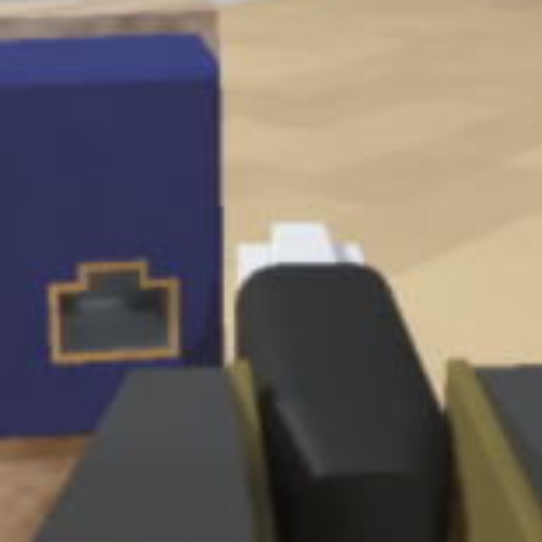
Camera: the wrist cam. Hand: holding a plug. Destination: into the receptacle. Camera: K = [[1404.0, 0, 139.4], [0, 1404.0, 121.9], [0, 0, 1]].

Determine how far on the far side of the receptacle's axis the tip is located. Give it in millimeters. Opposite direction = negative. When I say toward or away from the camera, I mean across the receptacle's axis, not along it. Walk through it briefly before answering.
Tip at (296, 274), receptacle at (114, 320)
Gap along the axis ≈ 14.3 mm
Pushed straight in, it lands at (273, 232)
Its miss has a component of 34.2 px closer to the camera
Scale that way ≈ 8.61 px/mm
Offset = 34.2 / 8.61 = 4.0 mm
Answer: -4.0
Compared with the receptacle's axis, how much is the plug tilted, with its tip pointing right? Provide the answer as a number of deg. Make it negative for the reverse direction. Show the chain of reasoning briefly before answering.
Tip at (296, 274)
30 mm back along its center line: (332, 415)
If it were straight, that would be at (364, 398)
The difference has a component of 35.2 px left
At about 12.65 px/mm, that's 35.2 / 12.65 = 2.8 mm
Its rear end leans asin(2.8 / 30) = 5° that way, so its tip points right
Answer: 5
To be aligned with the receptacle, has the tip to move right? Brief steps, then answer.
Tip at (296, 274), receptacle at (114, 320)
Gap along the axis ≈ 14.3 mm
Pushed straight in, it lands at (273, 232)
Its miss has a component of 178.3 px right
Scale that way ≈ 9.09 px/mm
Offset = 178.3 / 9.09 = 19.6 mm
Answer: no
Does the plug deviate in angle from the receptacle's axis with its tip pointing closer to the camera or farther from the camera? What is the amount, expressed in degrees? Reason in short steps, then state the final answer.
If it were straight, the plug would be seen about 21° from end-on
It's seen about 22° from end-on
Its rear end leans 22 - 21 = 1° farther from the camera, so its tip points closer to the camera
Answer: closer, 1°
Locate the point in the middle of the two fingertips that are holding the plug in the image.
(344, 466)
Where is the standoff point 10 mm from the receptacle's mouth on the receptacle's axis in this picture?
(119, 355)
